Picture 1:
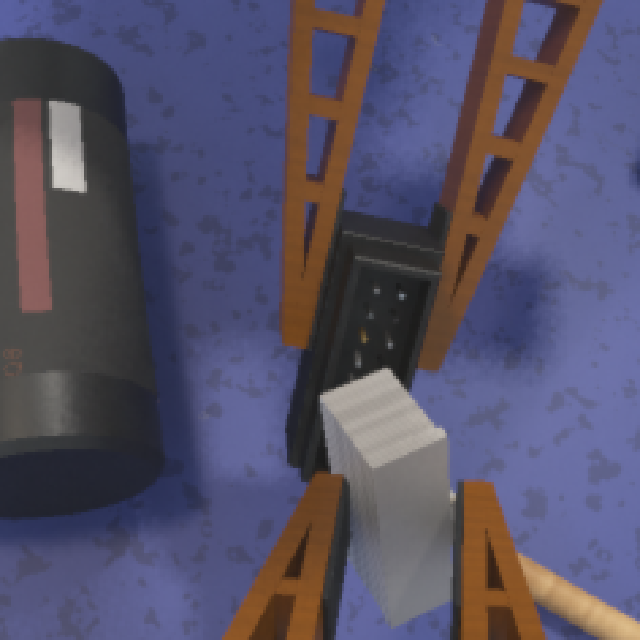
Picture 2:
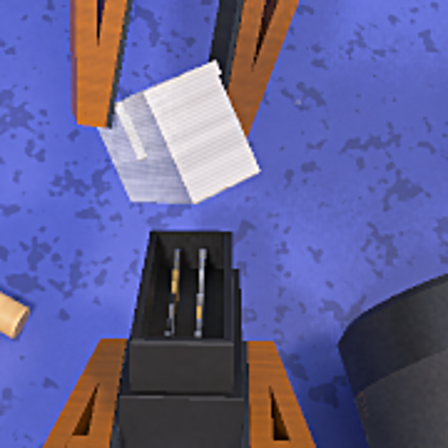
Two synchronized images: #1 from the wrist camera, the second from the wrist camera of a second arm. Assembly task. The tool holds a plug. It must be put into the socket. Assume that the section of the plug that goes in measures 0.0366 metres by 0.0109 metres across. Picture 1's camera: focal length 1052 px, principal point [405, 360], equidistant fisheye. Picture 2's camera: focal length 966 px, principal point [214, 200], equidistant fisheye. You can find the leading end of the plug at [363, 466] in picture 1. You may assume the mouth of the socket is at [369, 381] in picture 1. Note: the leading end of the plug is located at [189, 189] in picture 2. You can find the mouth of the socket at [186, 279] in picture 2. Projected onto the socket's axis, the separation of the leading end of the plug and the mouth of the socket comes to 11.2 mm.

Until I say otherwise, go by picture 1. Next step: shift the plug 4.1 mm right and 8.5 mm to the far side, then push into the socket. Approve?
Not yet. That move goes the wrong way. Tilt the plug's back end 17° left and 21° to the near side, pivoting on its leading end. Roll it 23° clockwise, as seen from its back end. Move the plug 4.1 mm right and 8.5 mm to the near side. Then push it straight in.
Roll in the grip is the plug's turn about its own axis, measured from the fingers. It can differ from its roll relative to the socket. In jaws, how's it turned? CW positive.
-4°
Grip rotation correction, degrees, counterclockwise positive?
-4°
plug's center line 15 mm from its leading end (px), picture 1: [410, 531]
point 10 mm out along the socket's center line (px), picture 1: [376, 407]
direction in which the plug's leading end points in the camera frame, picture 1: [-0.48, -0.57, 0.66]
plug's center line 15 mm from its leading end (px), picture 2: [150, 102]
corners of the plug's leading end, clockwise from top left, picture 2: [131, 202], [185, 176], [260, 172], [194, 205]
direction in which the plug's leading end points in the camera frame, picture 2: [0.40, 0.90, 0.14]
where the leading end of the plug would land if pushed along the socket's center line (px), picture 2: [189, 254]
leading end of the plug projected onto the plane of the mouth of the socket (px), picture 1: [356, 434]
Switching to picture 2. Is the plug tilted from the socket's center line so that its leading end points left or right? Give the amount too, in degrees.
right, 24°
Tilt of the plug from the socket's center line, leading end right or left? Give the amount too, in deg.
right, 24°
